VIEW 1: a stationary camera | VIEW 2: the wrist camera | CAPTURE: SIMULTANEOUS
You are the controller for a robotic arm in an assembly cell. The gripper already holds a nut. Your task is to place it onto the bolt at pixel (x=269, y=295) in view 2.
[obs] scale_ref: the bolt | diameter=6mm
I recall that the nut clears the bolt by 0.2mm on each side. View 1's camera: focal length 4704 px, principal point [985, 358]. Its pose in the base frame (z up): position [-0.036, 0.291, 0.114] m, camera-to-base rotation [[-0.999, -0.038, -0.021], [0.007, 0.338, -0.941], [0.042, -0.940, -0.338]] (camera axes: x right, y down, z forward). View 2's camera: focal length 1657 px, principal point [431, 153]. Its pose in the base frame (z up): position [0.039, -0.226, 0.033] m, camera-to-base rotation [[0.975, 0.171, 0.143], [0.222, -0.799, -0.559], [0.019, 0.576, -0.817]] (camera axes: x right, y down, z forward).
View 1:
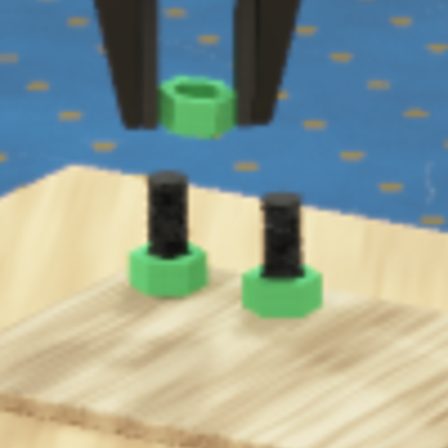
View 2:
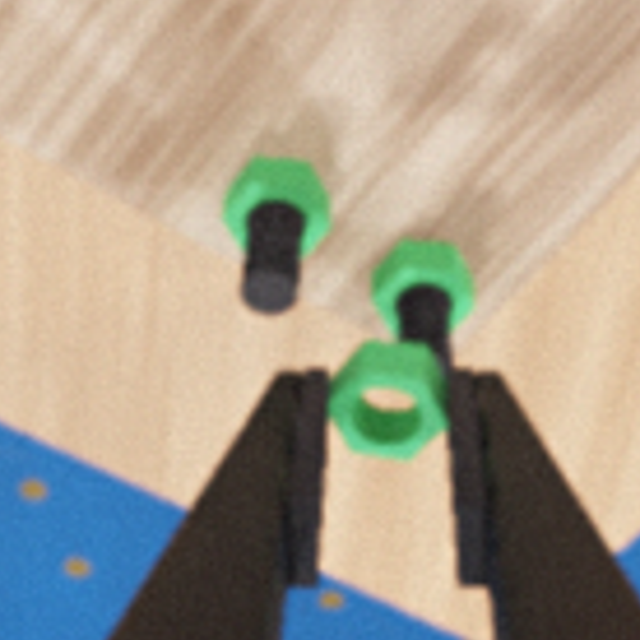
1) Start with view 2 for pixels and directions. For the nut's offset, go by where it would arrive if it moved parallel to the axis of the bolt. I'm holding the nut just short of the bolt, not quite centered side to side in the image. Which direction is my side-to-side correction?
Leftward.
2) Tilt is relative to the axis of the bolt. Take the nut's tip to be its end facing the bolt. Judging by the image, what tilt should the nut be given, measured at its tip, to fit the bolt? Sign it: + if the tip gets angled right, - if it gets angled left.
-6°
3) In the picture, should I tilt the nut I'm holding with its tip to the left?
Yes
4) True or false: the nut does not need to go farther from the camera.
True
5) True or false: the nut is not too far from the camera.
False
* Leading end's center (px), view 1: [194, 125]
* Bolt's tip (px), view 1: [281, 197]
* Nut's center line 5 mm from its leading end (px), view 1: [197, 91]
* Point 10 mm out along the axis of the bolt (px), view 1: [281, 128]
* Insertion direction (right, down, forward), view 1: [-0.04, 0.94, 0.34]
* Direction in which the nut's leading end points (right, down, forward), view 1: [-0.16, 0.91, 0.38]
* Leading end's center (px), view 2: [391, 381]
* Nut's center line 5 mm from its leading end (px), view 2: [385, 417]
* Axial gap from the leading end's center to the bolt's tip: 10 mm
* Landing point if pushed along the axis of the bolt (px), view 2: [391, 308]
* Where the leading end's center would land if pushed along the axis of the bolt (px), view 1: [195, 195]
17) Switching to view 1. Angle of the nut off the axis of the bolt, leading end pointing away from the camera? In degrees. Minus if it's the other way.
4
